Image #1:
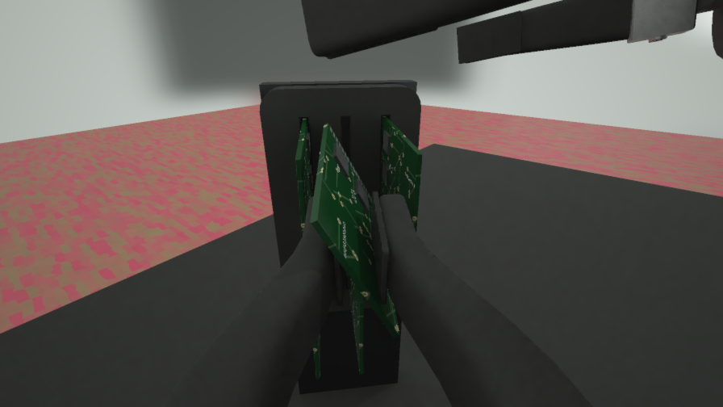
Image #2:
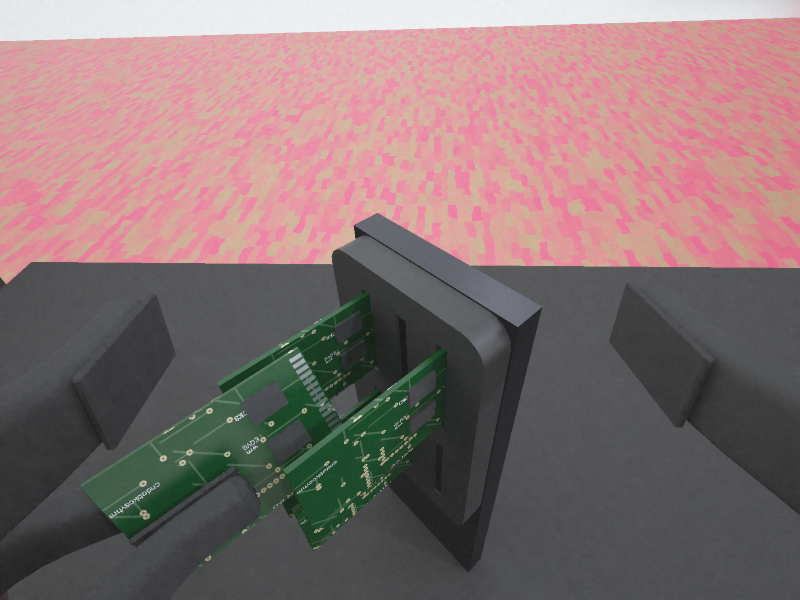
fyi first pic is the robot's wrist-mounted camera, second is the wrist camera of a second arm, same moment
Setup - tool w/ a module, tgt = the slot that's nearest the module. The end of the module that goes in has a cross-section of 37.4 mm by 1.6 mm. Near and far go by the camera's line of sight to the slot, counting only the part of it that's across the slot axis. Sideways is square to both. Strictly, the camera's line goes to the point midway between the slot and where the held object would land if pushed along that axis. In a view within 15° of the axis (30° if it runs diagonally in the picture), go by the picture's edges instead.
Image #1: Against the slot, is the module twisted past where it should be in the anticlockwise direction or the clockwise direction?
anticlockwise
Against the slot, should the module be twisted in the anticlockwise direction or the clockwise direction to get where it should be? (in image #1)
clockwise
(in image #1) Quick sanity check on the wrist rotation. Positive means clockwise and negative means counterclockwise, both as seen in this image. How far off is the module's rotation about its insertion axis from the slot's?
-27°
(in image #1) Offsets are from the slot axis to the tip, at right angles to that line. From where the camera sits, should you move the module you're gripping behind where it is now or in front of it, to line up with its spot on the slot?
Behind
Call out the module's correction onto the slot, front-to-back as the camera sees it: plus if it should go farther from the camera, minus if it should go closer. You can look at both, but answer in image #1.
+6.9 mm
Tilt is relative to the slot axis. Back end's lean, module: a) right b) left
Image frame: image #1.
b
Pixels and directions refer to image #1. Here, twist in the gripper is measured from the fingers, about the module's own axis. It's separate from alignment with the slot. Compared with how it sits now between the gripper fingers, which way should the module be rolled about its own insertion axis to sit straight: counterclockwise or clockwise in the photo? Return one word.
clockwise
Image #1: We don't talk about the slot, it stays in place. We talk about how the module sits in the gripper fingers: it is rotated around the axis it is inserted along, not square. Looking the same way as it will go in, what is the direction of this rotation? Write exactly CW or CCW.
CCW
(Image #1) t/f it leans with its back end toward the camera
false
